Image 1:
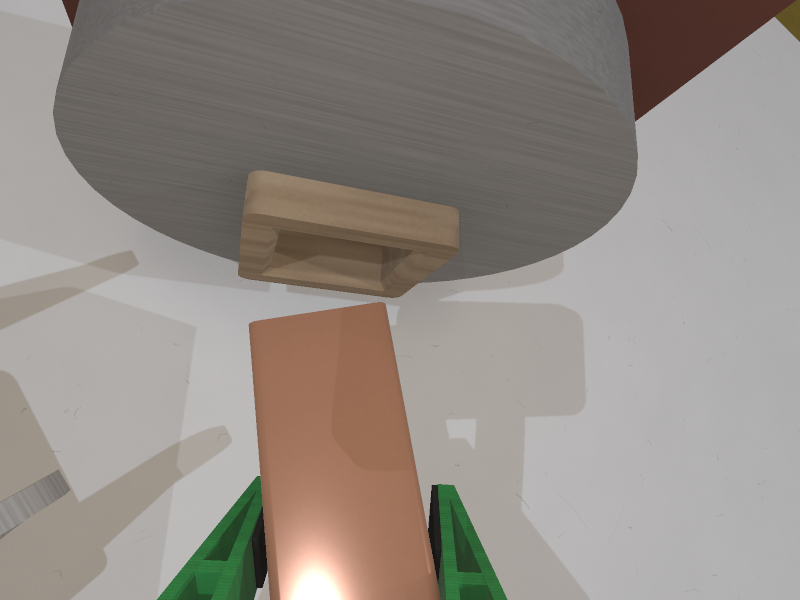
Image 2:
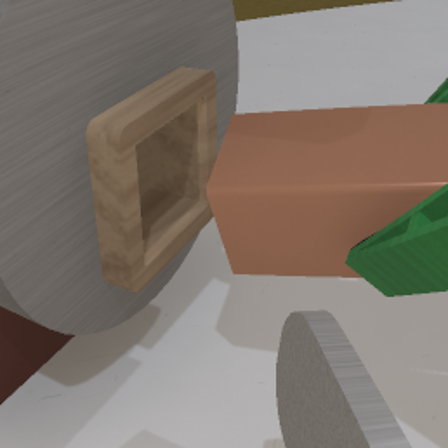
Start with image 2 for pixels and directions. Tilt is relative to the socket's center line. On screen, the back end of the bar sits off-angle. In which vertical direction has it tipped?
Up

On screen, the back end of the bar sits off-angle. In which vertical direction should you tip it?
Down

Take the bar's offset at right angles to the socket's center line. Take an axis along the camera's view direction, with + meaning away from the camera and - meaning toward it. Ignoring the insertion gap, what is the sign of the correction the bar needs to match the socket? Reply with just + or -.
+

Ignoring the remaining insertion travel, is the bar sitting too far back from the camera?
No.

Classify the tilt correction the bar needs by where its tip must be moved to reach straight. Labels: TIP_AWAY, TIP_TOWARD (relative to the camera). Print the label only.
TIP_AWAY

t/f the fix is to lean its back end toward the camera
true
